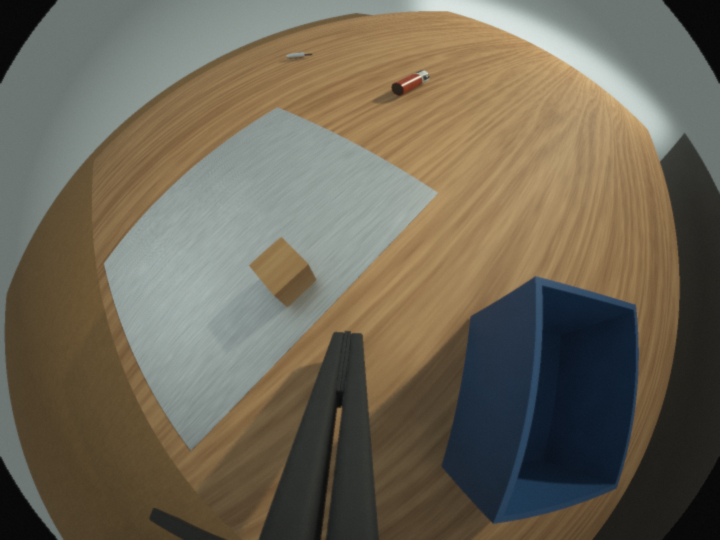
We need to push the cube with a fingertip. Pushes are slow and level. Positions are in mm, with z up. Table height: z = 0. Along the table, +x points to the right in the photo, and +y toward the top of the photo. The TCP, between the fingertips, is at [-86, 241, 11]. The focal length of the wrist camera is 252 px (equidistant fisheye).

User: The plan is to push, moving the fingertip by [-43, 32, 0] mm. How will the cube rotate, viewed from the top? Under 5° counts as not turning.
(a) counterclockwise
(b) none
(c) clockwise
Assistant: c

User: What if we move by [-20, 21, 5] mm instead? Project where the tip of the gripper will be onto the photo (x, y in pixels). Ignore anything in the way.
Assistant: [313, 302]

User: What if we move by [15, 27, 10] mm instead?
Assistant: [374, 290]
